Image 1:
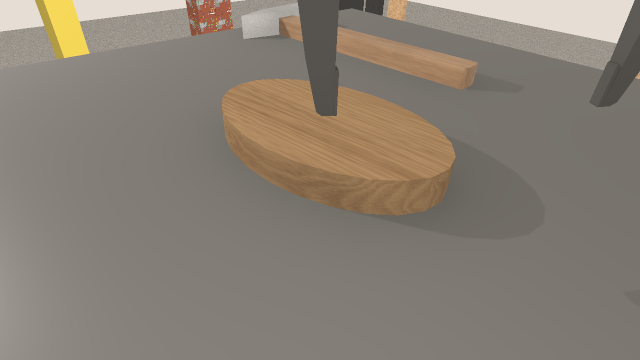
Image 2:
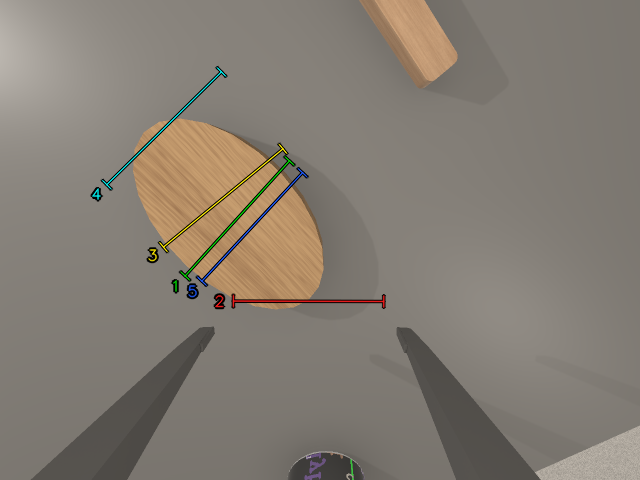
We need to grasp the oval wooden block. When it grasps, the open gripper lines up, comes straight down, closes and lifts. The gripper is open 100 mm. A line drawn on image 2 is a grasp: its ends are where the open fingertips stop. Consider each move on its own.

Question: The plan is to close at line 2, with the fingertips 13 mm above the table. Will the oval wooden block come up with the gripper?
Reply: No.

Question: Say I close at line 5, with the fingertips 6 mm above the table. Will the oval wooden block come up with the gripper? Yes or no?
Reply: Yes

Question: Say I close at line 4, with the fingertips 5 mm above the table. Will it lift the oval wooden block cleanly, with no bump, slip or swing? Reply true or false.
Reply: false
